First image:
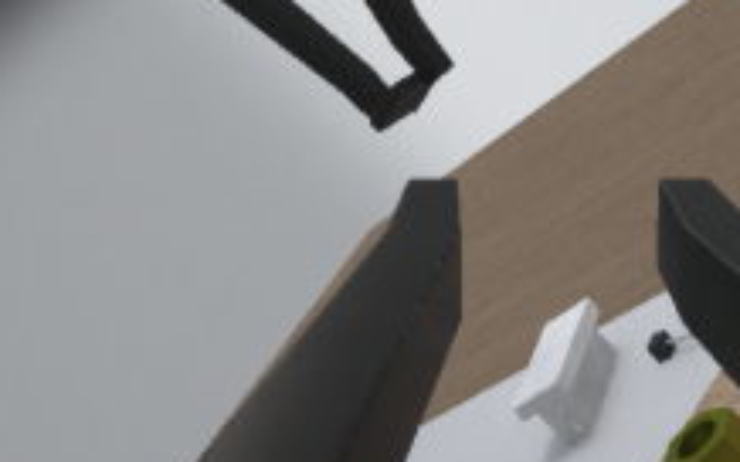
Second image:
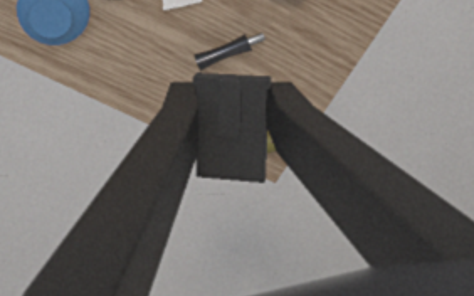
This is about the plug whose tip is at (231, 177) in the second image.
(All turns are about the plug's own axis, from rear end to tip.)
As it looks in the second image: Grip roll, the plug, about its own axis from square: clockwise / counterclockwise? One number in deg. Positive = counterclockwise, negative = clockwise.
-14
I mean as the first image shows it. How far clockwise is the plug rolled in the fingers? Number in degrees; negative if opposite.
-14
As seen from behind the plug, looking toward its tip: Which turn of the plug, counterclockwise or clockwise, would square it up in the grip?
Counterclockwise
